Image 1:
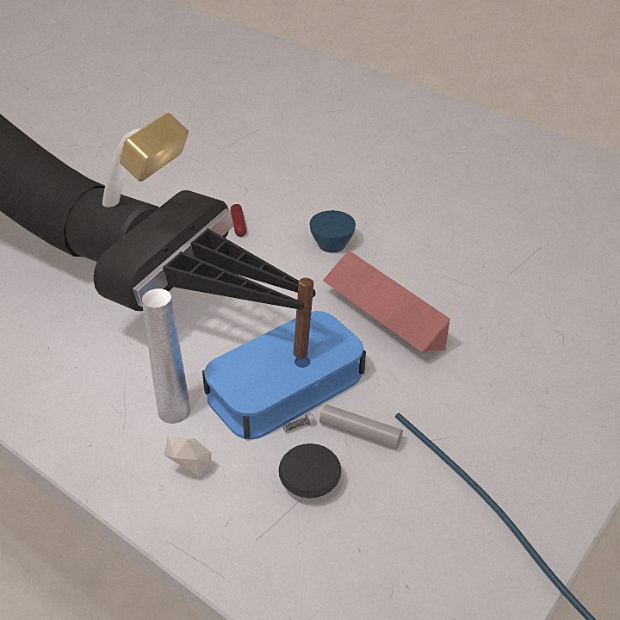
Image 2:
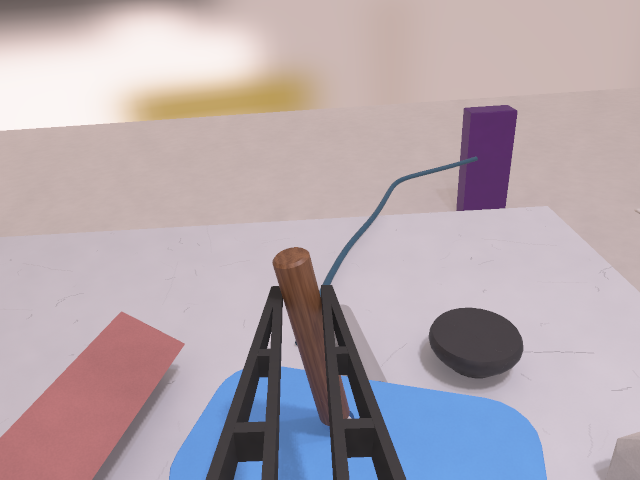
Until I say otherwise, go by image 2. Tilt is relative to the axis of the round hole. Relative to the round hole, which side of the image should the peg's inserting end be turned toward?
Left

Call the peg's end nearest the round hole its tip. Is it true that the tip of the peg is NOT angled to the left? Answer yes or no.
yes

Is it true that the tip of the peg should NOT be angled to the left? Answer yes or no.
no

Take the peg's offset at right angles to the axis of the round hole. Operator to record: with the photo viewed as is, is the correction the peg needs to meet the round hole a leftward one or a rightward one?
Rightward

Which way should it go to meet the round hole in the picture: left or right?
Right

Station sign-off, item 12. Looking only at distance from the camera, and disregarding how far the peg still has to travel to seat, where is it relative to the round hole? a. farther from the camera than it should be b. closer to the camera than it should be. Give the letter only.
b
